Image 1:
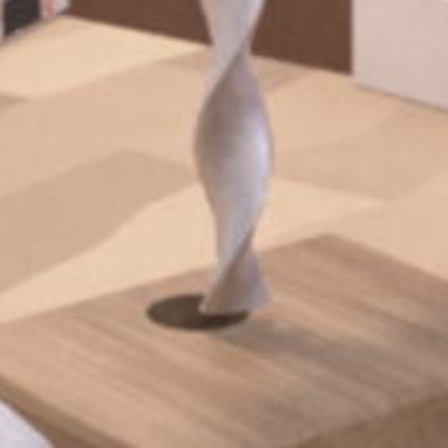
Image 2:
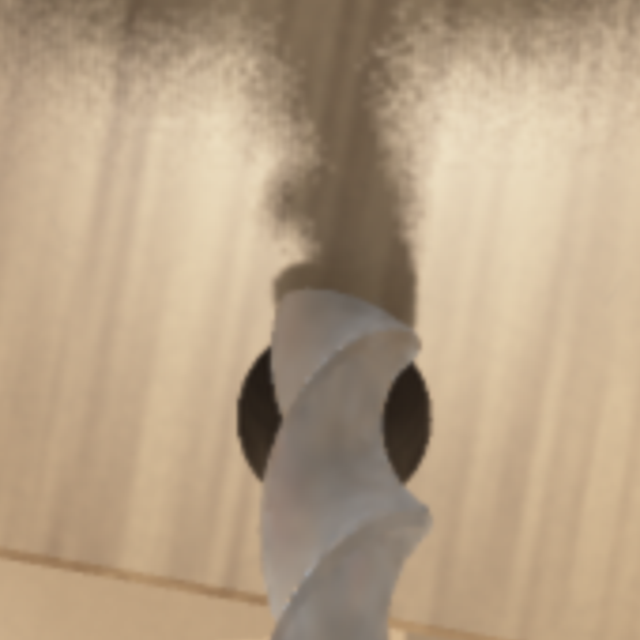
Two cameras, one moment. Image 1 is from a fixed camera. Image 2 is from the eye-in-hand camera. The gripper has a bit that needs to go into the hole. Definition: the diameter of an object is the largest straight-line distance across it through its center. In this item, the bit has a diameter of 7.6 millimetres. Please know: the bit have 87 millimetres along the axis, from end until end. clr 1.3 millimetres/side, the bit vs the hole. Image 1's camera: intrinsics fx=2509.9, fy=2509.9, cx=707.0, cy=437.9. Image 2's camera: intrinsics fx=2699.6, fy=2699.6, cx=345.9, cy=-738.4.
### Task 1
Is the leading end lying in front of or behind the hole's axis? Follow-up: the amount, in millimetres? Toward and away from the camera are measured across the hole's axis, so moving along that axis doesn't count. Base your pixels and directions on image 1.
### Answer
4.2 mm in front
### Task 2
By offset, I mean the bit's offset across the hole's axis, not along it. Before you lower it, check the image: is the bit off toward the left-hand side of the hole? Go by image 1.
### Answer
No
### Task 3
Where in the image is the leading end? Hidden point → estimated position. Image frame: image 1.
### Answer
(236, 305)
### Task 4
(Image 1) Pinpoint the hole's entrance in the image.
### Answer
(198, 312)
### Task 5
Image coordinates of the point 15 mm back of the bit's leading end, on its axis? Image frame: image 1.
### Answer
(232, 158)
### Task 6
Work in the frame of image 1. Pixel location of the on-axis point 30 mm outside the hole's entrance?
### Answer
(190, 16)
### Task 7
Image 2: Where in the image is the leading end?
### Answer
(346, 329)
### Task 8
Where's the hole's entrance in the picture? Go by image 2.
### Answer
(334, 417)
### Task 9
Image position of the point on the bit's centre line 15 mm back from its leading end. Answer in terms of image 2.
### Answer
(346, 458)
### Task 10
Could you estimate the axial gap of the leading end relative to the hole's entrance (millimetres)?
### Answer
2.3
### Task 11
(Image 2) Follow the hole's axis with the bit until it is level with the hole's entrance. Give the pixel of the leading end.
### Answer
(346, 311)
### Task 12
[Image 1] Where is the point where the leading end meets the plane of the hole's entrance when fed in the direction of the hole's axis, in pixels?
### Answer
(236, 327)
